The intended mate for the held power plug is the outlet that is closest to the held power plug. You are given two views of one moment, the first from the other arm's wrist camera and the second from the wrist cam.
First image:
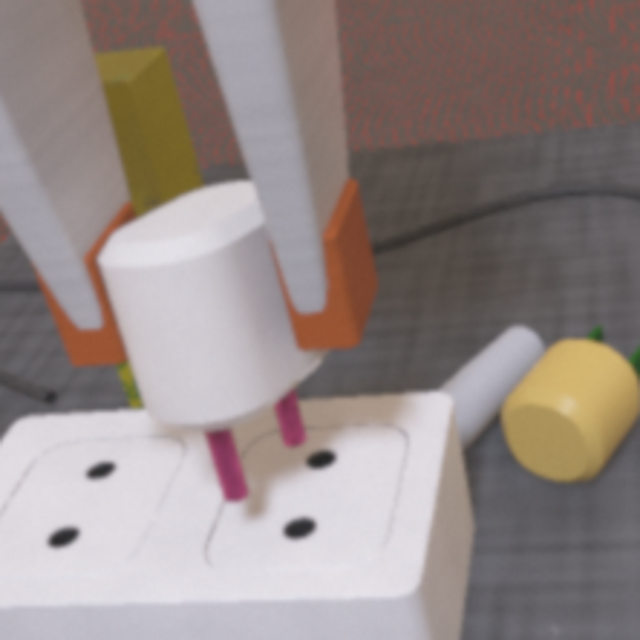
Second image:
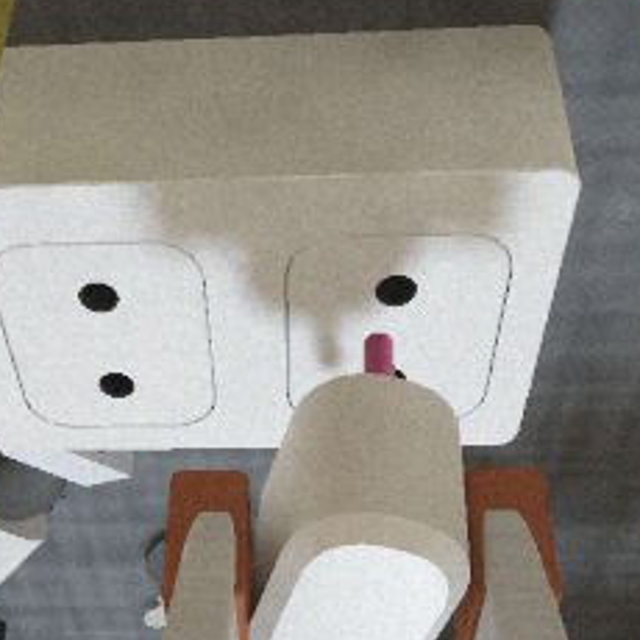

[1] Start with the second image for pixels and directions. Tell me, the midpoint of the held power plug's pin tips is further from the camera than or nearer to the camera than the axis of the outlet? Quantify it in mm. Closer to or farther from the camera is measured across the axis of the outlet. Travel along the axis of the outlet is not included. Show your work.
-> The second image: tip at [356, 391], outlet at [391, 338]
The first image: tip at [267, 469], outlet at [310, 492]
Let g be the gap along the axis, d the offset away from the second image's camera, and s the offset to the right in the second image
s ≈ -5.6 mm
In the second image it looks 7.4 mm out along the axis: 0.71 g + 0.7 d + 0.02 s = 7.4
In the first image it looks 5.8 mm out along the axis: 0.8 g - 0.58 d - 0.17 s = 5.8
Solving: g = 8.0 mm, d = 2.6 mm
=> 2.6 mm further
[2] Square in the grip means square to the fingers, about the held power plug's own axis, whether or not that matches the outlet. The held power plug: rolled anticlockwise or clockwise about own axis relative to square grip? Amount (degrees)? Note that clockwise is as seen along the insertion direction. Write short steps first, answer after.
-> Across its tip, its midline runs from [343, 388] to [370, 395]
Square in the fingers, that would run from [343, 391] to [370, 391]
So it's rolled about 17° clockwise
=> 17° clockwise
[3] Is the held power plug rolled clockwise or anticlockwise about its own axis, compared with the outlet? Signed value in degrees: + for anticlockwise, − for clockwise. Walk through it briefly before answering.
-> Across its tip, its midline runs from [343, 388] to [370, 395]
Matched to the outlet, that would run from [343, 391] to [370, 391]
So it's rolled about 17° clockwise
=> -17
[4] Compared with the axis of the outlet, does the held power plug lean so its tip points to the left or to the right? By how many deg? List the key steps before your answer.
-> Tip at [356, 391]
30 mm back along its center line: [354, 534]
If it were straight, that would be at [362, 556]
The difference has a component of 7.0 px to the left
At about 7.47 px/mm, that's 7.0 / 7.47 = 0.9 mm
Its back end leans asin(0.9 / 30) = 2° that way, so its tip points to the right
=> 2° right
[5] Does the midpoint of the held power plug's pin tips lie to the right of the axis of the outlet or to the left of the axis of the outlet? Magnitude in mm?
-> 5.6 mm left
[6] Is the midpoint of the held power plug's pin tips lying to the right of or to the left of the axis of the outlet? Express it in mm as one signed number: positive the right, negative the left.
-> -5.6
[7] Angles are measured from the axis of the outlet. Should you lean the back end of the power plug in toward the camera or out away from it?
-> away
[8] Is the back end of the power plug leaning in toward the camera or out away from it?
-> toward
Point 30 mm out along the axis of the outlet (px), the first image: [271, 349]
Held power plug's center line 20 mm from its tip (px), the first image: [238, 363]
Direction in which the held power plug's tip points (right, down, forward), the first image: [0.18, 0.88, 0.43]
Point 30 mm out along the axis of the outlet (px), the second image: [401, 496]
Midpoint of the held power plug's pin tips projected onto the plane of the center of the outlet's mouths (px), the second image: [355, 353]
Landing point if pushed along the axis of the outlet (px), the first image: [278, 505]
